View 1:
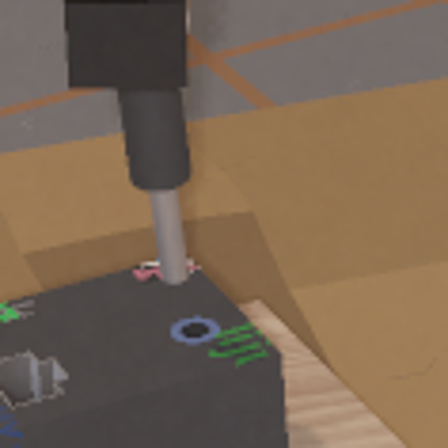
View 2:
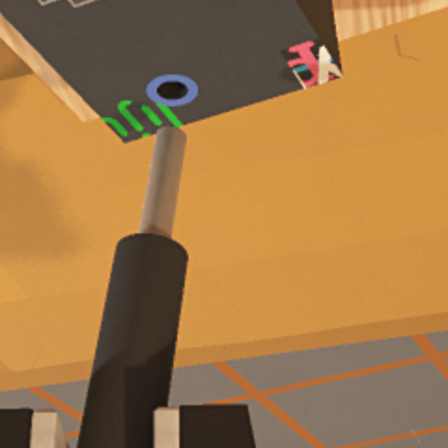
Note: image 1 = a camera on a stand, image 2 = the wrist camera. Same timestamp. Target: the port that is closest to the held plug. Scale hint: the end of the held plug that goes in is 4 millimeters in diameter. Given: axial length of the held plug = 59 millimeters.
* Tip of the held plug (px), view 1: (175,278)
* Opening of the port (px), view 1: (195,330)
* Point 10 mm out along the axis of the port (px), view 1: (190,268)
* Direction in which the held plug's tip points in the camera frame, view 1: [0.13, 0.85, 0.51]
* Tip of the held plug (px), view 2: (172,132)
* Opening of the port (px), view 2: (172,90)
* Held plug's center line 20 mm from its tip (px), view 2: (149,268)
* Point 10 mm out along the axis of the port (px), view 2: (172,151)
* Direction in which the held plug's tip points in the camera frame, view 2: [0.12, -0.73, 0.68]
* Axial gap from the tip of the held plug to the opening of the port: 8.5 mm
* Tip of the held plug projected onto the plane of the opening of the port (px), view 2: (171,80)
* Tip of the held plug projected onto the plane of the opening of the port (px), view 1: (179,331)
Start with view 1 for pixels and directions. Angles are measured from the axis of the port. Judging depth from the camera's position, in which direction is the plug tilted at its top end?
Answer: Toward the camera's position
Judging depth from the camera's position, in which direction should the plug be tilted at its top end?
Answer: Away from the camera's position
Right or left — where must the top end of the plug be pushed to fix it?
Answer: It must be pushed to the right.
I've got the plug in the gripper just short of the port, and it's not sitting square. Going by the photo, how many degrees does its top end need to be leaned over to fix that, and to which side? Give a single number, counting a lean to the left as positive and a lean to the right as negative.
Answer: -3°
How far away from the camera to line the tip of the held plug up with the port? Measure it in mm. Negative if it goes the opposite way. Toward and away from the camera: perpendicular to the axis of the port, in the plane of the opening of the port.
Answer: -0.1
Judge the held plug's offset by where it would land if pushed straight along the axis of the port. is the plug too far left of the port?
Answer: yes
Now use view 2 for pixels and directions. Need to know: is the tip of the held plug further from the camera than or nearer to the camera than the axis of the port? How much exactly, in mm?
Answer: 2.2 mm nearer
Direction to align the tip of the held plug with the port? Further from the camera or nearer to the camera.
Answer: Further
